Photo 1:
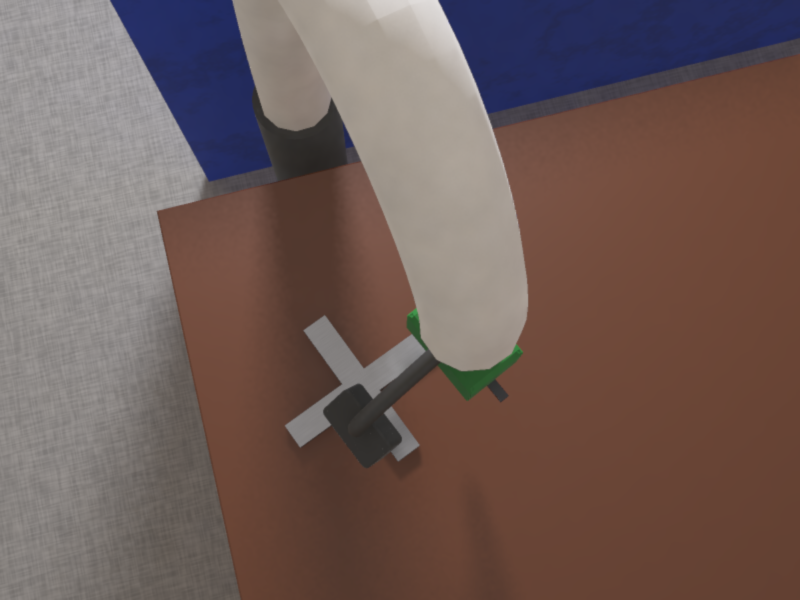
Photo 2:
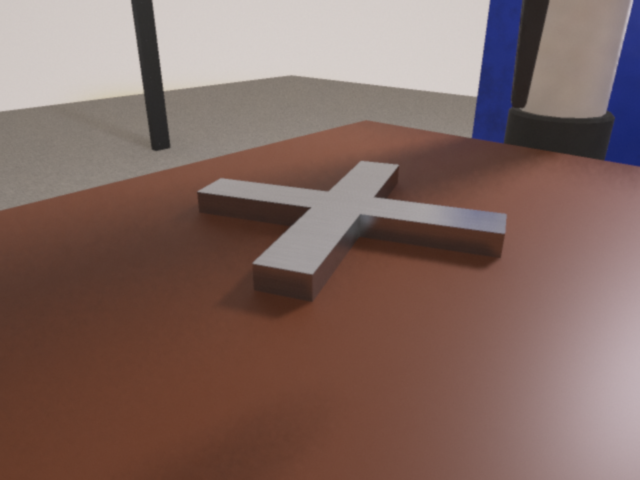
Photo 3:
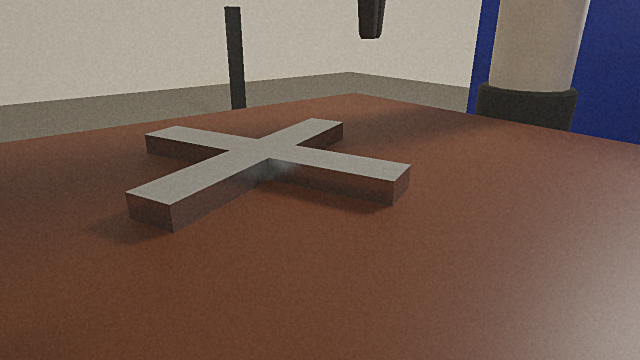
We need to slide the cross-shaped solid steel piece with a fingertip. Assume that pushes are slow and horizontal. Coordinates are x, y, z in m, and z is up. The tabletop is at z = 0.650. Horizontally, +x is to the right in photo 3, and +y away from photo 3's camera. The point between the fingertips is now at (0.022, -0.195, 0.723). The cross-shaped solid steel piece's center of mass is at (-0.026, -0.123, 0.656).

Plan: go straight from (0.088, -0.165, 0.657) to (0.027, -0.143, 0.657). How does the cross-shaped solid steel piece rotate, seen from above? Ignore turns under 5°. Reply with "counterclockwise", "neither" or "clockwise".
neither
